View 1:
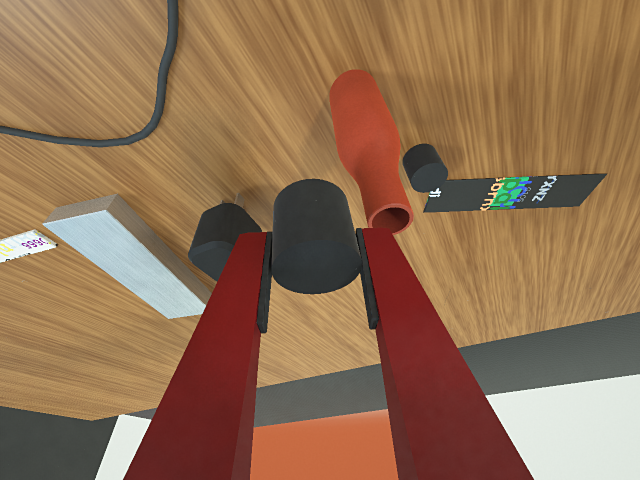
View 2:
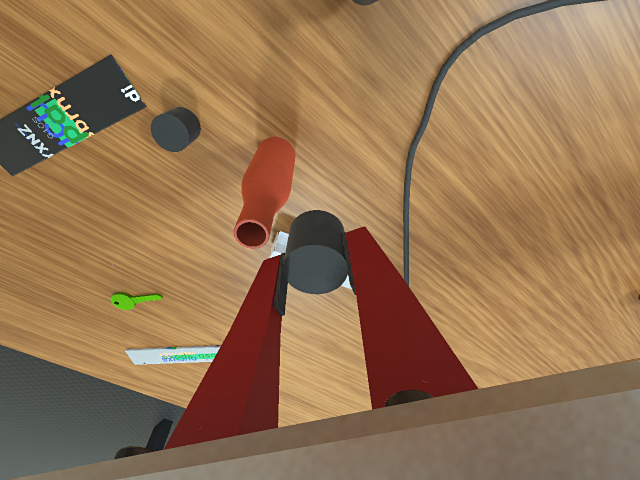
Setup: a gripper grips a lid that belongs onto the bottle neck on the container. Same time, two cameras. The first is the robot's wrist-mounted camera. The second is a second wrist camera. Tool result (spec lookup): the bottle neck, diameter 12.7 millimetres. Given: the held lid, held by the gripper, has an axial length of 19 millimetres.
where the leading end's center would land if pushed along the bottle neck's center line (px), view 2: [316, 231]
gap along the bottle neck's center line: 1.7 mm

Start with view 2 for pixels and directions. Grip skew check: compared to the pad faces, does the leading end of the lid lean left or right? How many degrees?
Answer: right, 3 degrees
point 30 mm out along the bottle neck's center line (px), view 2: [231, 296]
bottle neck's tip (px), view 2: [251, 234]
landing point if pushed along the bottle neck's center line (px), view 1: [310, 204]
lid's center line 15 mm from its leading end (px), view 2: [315, 261]
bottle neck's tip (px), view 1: [390, 221]
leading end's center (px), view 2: [316, 233]
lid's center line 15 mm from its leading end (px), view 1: [315, 254]
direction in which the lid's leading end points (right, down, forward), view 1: [-0.07, -0.74, 0.67]
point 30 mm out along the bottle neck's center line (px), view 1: [420, 322]
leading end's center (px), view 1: [310, 208]

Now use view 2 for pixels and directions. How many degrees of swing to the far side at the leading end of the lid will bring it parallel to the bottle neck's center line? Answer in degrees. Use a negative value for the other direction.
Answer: 2

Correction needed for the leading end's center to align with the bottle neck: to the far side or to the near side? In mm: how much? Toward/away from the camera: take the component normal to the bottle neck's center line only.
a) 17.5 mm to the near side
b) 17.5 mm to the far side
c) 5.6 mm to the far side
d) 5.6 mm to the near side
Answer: c

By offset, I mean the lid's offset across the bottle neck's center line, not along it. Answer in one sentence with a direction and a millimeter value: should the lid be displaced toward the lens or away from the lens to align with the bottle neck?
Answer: It should be displaced 5.6 mm away from the lens.
